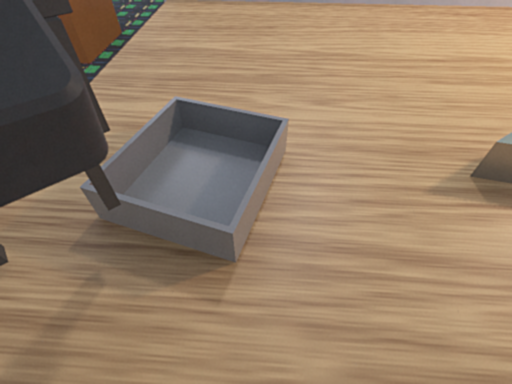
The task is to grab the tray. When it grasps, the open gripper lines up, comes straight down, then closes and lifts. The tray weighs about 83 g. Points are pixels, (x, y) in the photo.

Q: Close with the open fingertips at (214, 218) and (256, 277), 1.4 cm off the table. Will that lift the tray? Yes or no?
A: Yes
